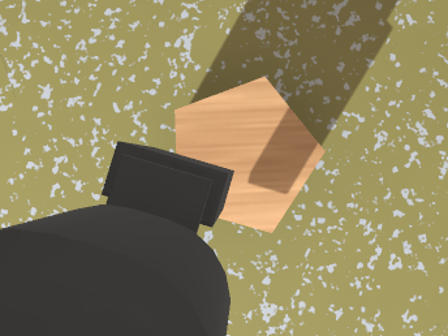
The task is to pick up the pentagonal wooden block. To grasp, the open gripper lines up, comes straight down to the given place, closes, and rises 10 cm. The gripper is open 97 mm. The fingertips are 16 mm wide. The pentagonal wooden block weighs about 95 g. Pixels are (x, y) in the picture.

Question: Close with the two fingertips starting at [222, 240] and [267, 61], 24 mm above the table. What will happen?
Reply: It's held firmly, and lifts cleanly.
